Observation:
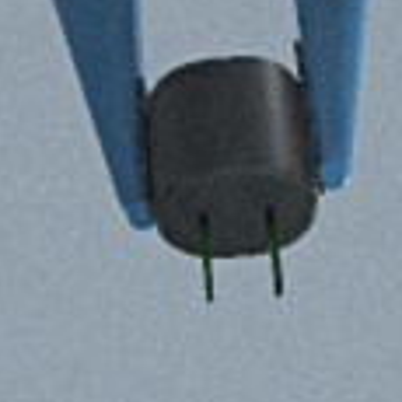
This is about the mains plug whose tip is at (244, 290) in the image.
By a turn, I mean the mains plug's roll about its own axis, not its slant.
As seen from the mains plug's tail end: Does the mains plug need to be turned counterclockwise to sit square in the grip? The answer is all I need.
no

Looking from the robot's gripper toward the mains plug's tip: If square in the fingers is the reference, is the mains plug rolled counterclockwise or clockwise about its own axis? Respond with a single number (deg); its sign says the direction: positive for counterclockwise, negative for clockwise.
11

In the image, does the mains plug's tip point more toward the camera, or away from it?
toward

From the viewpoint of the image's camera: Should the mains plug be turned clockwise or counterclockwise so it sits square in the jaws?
counterclockwise

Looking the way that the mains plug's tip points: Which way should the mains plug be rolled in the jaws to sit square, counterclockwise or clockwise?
clockwise
